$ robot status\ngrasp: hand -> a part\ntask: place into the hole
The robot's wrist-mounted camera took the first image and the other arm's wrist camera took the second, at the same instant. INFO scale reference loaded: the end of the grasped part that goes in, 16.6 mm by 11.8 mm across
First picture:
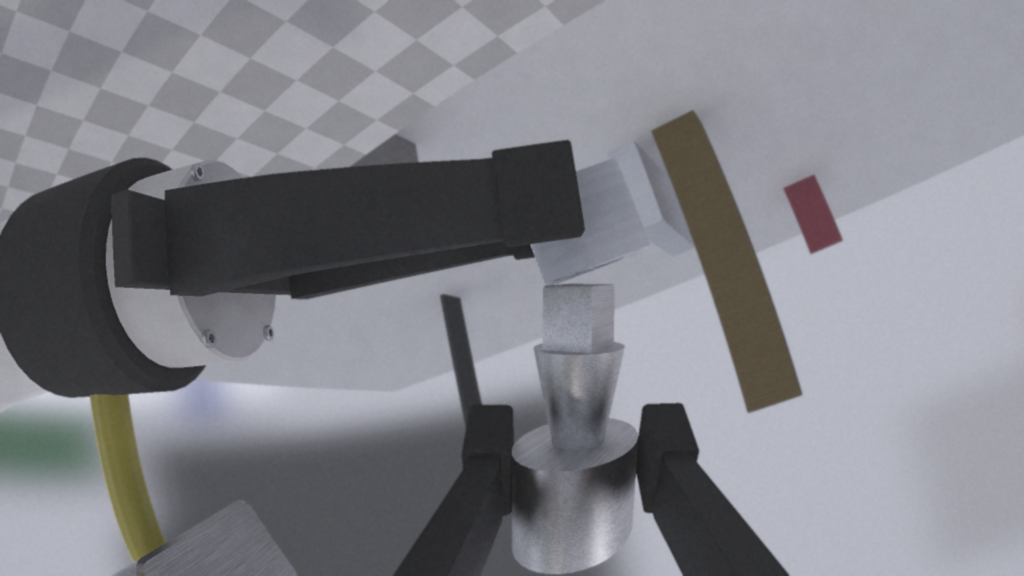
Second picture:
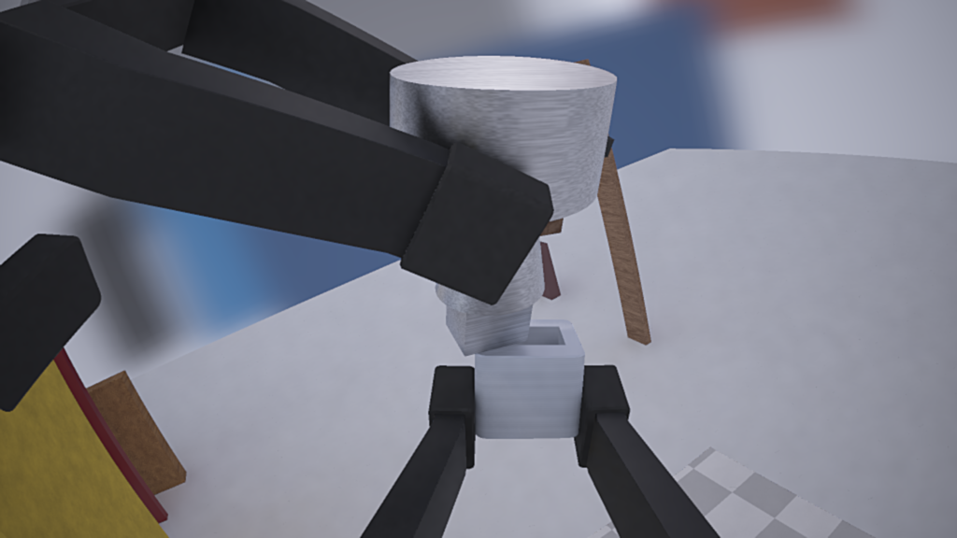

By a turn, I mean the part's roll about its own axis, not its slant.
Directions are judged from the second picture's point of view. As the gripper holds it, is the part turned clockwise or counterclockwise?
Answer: Counterclockwise
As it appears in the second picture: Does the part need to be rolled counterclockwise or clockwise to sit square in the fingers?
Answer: Clockwise
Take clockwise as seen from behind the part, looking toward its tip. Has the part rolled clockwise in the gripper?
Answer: No
